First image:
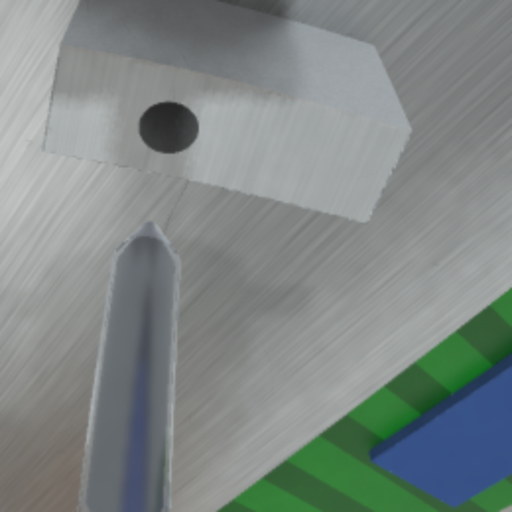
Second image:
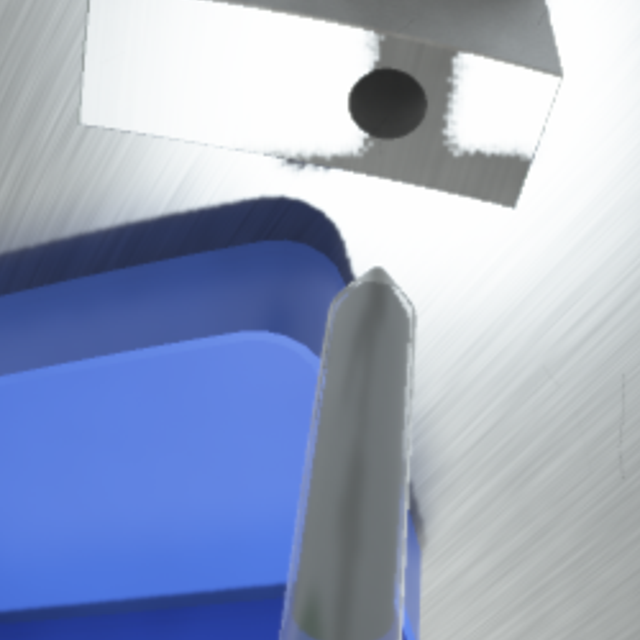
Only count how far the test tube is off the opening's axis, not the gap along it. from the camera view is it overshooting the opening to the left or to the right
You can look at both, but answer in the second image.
to the right
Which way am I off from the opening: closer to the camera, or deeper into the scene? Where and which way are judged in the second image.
Deeper into the scene.
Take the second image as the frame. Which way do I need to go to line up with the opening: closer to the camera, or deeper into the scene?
Closer to the camera.
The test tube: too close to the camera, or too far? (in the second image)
Too far
